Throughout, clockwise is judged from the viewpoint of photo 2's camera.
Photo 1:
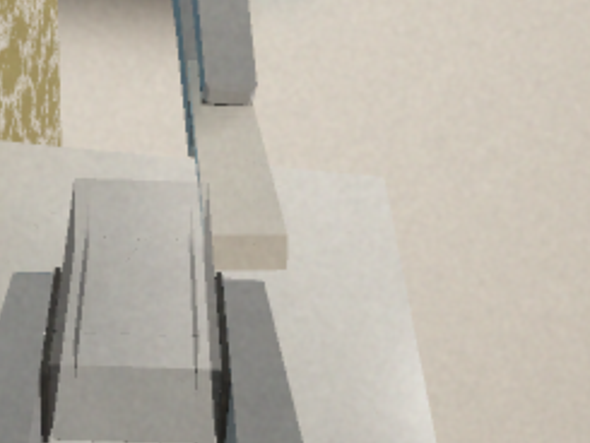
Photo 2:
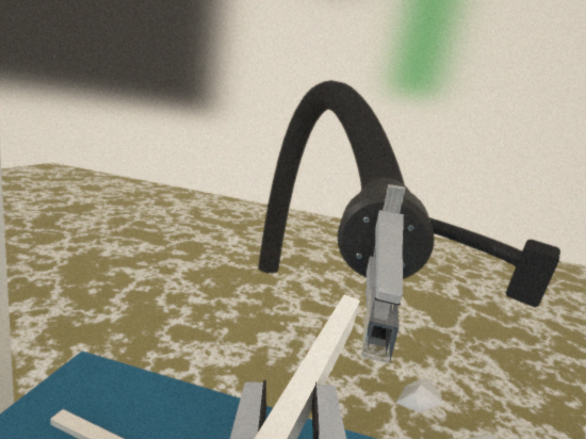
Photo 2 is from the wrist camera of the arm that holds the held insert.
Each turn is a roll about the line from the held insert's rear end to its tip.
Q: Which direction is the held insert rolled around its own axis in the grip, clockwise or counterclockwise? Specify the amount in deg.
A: 9° clockwise
